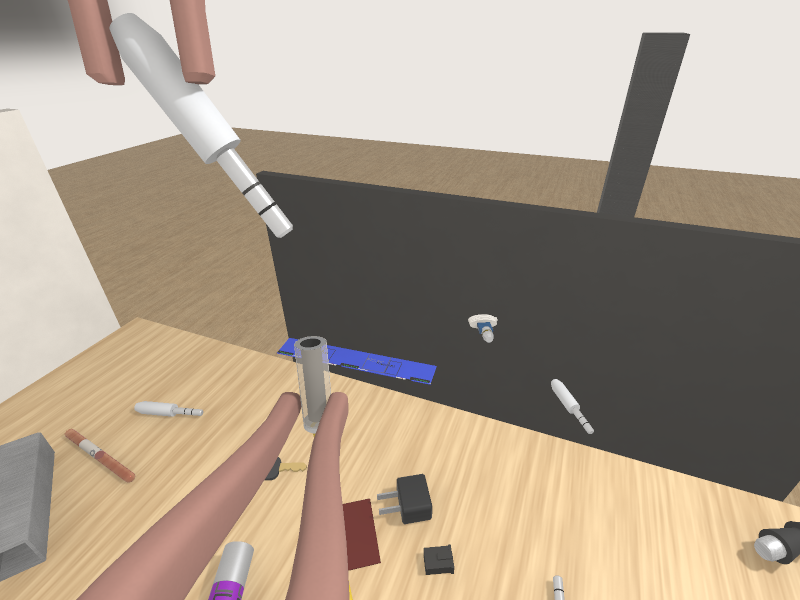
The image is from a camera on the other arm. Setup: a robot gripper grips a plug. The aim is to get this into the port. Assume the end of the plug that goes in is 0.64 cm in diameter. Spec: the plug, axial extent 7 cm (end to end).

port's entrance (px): x=310, y=342
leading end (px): x=286, y=233
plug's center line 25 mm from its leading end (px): x=234, y=166
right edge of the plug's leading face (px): x=292, y=229
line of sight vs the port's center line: 64.5 degrees
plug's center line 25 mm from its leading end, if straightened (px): x=277, y=151
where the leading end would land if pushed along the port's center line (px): x=298, y=336
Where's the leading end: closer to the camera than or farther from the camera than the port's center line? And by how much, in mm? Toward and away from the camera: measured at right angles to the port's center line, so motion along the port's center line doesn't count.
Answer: 6 mm farther
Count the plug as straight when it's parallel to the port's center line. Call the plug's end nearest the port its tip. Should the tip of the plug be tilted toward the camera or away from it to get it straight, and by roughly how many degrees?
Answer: Away from the camera, 9.9°
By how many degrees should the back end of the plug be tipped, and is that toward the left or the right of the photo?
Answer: 31.8°, toward the right.
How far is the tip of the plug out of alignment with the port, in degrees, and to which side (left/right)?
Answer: 31.8 degrees, right
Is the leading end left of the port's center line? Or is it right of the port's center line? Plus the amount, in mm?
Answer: 4 mm left
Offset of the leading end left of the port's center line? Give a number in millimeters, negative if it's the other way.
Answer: 4
